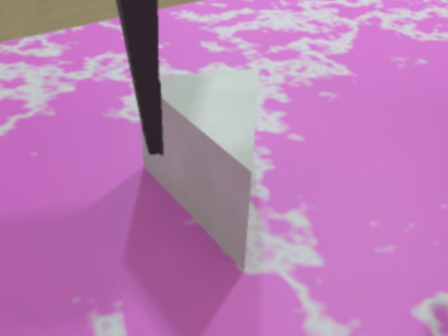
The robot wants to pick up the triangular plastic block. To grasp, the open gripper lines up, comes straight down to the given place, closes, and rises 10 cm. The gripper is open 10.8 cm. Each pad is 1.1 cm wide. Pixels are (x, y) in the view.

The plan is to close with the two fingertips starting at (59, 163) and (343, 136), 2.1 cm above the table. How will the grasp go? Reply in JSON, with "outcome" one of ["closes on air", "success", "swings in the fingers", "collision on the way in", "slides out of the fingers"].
{"outcome": "success"}
